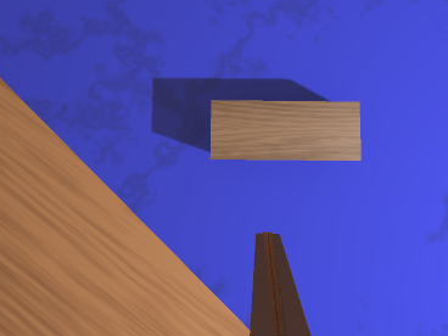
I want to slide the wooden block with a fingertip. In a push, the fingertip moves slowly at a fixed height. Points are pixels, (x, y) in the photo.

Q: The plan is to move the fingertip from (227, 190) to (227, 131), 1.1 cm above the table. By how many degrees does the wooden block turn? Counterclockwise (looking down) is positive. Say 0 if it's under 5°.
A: -17
